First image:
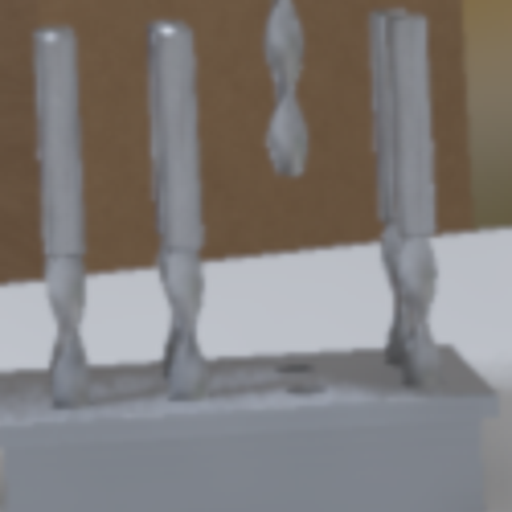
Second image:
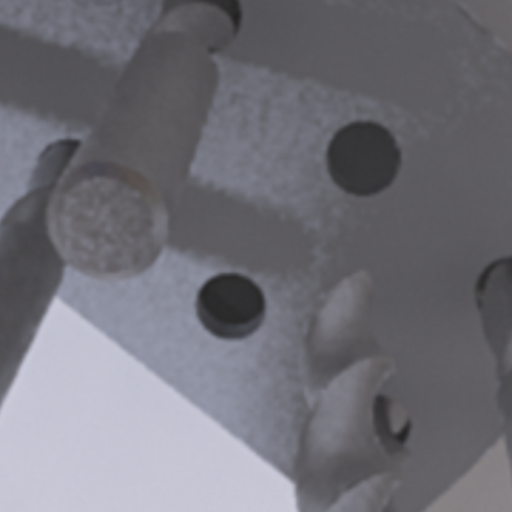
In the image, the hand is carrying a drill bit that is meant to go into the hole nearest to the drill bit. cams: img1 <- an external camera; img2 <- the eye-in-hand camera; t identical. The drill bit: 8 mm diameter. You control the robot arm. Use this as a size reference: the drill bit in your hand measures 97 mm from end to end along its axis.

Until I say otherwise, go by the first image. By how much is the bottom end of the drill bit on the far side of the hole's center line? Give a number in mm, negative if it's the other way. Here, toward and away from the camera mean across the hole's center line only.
-3
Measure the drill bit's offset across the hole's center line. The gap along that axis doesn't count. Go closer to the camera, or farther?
Farther.
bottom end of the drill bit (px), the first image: (289, 173)
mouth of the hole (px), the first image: (294, 368)
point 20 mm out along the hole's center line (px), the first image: (289, 271)
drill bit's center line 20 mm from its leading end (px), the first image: (285, 76)
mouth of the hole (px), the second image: (363, 158)
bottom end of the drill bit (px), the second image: (350, 310)
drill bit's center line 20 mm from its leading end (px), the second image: (349, 404)
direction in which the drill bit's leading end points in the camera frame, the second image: [0.02, -0.53, 0.85]
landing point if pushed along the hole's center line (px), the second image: (351, 181)
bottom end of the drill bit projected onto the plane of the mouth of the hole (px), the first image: (298, 371)
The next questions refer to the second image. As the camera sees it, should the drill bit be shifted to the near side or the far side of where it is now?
the near side
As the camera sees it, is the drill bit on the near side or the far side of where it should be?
the far side
